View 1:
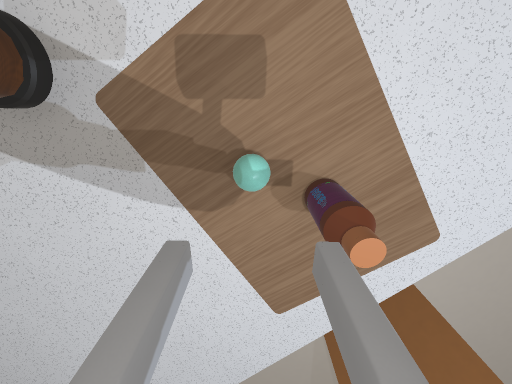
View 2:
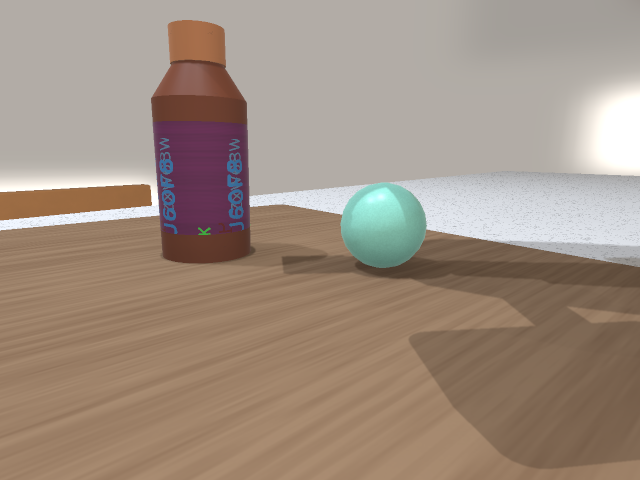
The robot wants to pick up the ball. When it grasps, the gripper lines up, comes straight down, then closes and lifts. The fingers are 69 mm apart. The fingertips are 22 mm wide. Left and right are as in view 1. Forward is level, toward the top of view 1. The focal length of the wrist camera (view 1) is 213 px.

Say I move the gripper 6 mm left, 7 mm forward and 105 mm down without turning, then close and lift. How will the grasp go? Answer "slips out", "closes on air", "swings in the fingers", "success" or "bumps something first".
closes on air

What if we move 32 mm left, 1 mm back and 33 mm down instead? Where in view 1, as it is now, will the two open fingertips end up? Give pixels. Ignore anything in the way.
(159, 228) and (257, 229)

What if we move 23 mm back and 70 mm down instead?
(215, 228) and (291, 229)

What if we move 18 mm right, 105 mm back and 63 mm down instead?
(237, 302) and (305, 302)

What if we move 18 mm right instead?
(224, 256) and (346, 257)
